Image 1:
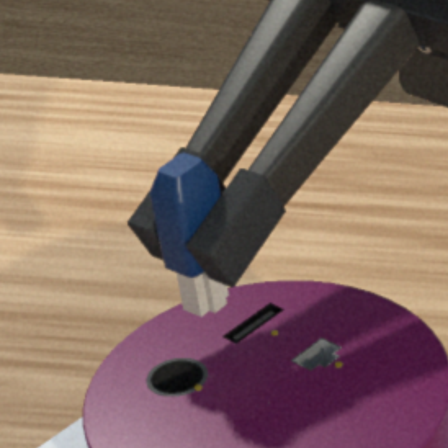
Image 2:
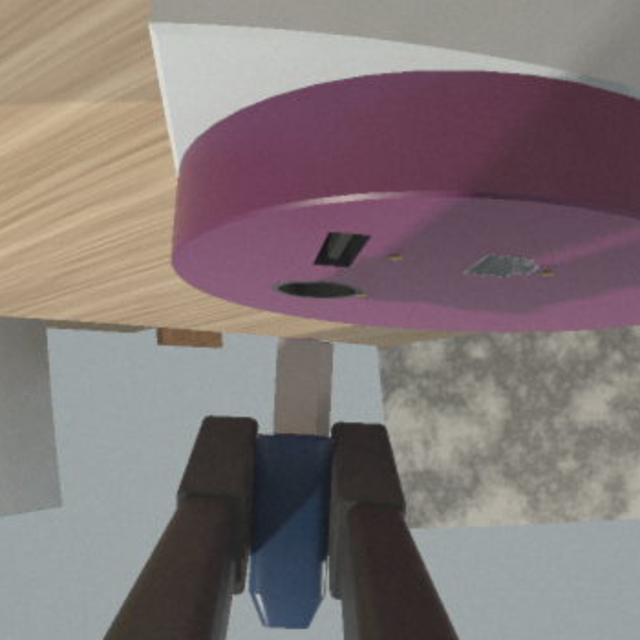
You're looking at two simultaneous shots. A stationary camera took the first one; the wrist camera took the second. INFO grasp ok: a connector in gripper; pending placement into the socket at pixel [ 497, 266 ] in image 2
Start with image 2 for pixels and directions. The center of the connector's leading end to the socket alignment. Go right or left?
Right

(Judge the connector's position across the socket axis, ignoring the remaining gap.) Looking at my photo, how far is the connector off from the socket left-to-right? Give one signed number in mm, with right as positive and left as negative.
-31.1 mm

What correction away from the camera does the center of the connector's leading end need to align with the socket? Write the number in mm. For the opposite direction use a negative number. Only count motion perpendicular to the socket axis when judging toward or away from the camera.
-5.4

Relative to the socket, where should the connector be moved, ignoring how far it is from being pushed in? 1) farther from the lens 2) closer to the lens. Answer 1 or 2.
2
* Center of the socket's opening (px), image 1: [316, 354]
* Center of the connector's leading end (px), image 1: [206, 303]
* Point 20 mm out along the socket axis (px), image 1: [308, 296]
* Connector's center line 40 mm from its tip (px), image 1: [183, 182]
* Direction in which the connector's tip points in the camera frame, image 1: [0.04, 0.75, 0.66]
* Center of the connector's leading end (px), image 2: [298, 342]
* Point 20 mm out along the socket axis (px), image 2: [495, 394]
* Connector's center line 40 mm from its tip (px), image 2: [287, 589]
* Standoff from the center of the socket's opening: 12.6 mm
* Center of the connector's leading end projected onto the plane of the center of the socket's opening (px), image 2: [302, 267]
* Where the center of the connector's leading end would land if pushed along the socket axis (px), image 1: [213, 338]

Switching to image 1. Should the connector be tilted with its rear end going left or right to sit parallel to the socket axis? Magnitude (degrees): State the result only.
0°

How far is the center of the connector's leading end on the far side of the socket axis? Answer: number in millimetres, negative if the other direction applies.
14.8

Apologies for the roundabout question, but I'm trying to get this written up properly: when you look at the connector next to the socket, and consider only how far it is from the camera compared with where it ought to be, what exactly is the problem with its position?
It's too far from the camera
